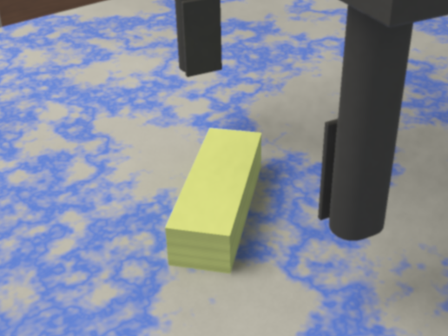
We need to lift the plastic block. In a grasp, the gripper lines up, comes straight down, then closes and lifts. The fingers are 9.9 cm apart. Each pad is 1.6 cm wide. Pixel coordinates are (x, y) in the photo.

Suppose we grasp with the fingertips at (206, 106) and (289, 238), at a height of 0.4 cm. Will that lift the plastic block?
No.
